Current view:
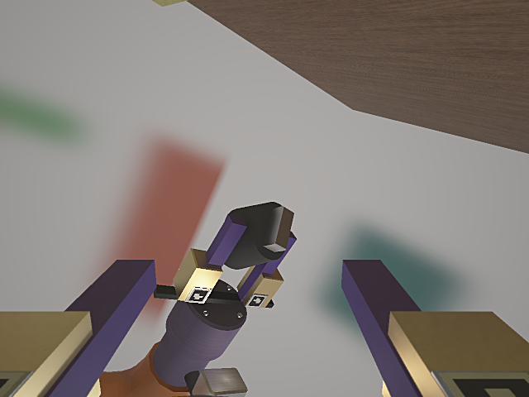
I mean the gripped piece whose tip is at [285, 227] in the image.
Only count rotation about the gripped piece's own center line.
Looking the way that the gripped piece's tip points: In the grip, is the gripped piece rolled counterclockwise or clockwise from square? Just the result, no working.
Counterclockwise
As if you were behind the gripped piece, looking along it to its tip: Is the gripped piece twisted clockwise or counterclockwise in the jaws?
Counterclockwise
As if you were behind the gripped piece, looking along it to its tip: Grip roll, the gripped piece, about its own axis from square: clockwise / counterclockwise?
Counterclockwise
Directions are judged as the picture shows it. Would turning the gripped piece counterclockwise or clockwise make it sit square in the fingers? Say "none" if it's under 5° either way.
Counterclockwise
